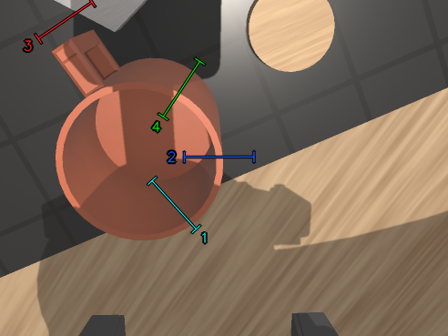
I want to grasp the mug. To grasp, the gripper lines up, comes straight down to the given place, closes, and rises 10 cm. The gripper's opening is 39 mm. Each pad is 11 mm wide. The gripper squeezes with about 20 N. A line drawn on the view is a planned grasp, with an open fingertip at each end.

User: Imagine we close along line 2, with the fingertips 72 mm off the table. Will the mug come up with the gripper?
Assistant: Yes
